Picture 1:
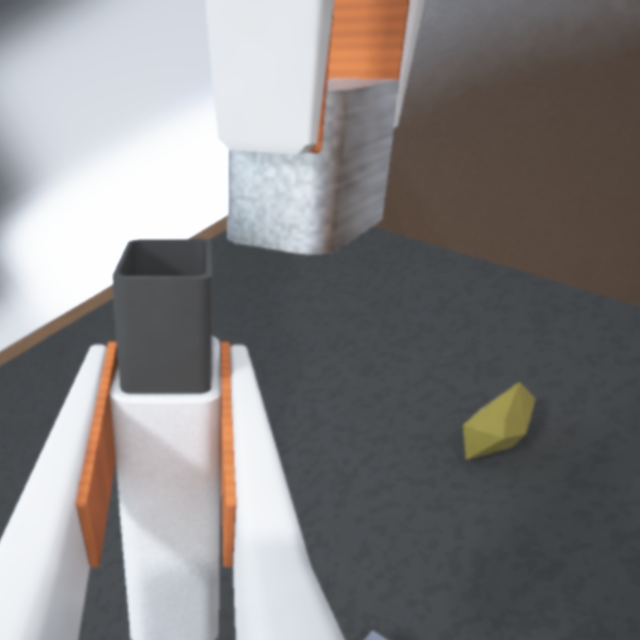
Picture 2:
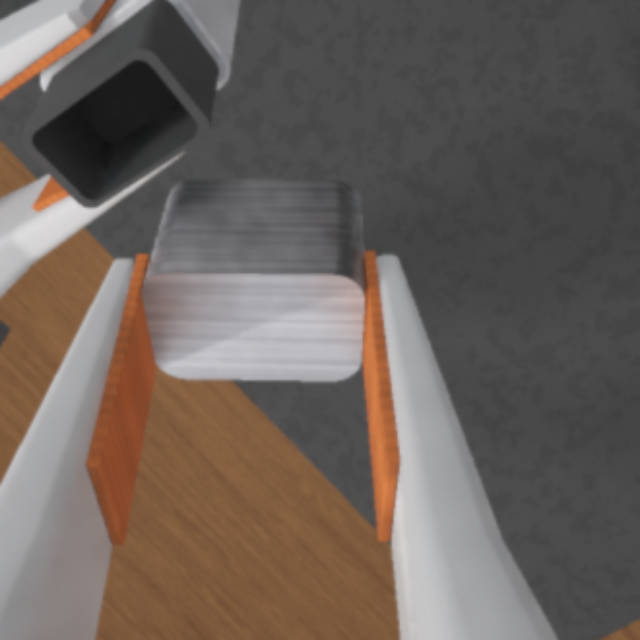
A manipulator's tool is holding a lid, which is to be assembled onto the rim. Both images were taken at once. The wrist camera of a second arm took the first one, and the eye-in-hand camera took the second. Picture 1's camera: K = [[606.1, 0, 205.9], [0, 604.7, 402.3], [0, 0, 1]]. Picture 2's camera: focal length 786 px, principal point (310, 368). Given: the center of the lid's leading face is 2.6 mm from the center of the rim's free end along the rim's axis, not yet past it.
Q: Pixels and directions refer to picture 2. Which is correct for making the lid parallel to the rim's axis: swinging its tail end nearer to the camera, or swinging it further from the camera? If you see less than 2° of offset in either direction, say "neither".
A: neither
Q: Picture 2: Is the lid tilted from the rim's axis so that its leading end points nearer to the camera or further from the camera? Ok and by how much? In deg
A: 1° nearer
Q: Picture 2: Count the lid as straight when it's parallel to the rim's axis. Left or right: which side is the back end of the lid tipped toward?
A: Left
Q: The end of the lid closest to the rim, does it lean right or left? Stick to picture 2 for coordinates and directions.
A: It leans right.
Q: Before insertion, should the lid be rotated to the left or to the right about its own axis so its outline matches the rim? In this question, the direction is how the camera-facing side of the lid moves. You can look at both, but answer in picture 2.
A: Left
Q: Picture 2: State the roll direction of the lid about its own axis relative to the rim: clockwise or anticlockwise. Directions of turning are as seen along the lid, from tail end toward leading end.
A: Clockwise
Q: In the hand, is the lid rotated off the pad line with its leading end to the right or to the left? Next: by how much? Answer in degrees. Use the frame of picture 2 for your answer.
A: 2° right
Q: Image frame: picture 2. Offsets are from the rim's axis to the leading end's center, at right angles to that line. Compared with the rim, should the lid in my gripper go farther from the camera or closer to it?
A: It should go closer to the camera.
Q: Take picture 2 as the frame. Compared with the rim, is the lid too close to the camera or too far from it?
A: Too far
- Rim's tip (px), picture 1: (165, 256)
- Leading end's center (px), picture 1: (307, 228)
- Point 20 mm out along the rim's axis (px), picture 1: (161, 133)
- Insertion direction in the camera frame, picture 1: [0.00, 0.88, 0.48]
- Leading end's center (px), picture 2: (266, 232)
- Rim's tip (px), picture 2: (114, 134)
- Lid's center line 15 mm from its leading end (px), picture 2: (259, 289)
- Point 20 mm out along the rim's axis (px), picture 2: (90, 205)
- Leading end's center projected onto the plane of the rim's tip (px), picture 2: (267, 224)
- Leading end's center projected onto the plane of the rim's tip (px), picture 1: (306, 242)
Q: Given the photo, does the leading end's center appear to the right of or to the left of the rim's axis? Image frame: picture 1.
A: Right
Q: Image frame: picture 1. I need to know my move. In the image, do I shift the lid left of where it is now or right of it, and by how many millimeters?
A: Left of it, 26 mm
